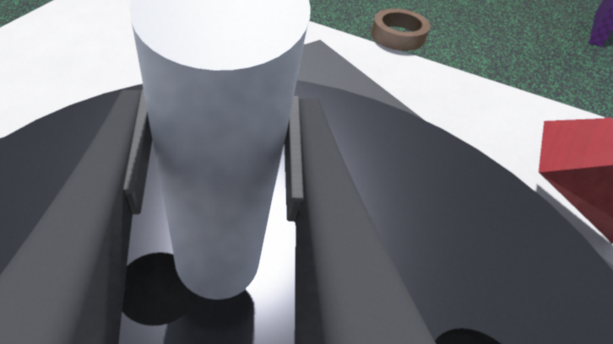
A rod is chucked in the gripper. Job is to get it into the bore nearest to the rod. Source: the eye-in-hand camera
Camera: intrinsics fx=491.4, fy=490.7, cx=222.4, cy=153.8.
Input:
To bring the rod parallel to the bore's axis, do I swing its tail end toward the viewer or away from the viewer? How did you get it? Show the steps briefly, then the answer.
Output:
Tip at (217, 257)
50 mm back along its center line: (218, 172)
If it were straight, that would be at (220, 138)
The difference has a component of 30.3 px toward the viewer
At about 3.03 px/mm, that's 30.3 / 3.03 = 10.0 mm
Its tail end leans asin(10.0 / 50) = 12° that way, so its tip points away from the viewer
Answer: away

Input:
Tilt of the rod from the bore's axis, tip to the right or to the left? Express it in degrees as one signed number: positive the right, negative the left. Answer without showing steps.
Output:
2

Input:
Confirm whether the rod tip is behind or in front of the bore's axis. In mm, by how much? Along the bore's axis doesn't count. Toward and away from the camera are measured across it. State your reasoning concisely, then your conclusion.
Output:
Tip at (217, 257), bore at (157, 286)
Gap along the axis ≈ 13.0 mm
Pushed straight in, it lands at (217, 279)
Its miss has a component of 2.7 px away from the viewer
Scale that way ≈ 2.71 px/mm
Offset = 2.7 / 2.71 = 1.0 mm
Answer: behind, 1.0 mm

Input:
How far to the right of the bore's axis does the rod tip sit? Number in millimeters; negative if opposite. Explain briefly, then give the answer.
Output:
Tip at (217, 257), bore at (157, 286)
Gap along the axis ≈ 13.0 mm
Pushed straight in, it lands at (217, 279)
Its miss has a component of 60.1 px to the right
Scale that way ≈ 3.07 px/mm
Offset = 60.1 / 3.07 = 19.6 mm
Answer: 19.6

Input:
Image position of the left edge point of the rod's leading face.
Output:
(175, 260)

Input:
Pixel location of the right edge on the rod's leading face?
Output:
(259, 253)

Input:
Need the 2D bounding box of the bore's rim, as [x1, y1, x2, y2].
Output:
[115, 252, 198, 325]

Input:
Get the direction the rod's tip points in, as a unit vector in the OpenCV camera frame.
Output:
[-0.01, 0.56, 0.83]

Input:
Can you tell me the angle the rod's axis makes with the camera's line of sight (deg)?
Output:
22°

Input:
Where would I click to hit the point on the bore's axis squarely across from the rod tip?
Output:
(154, 264)
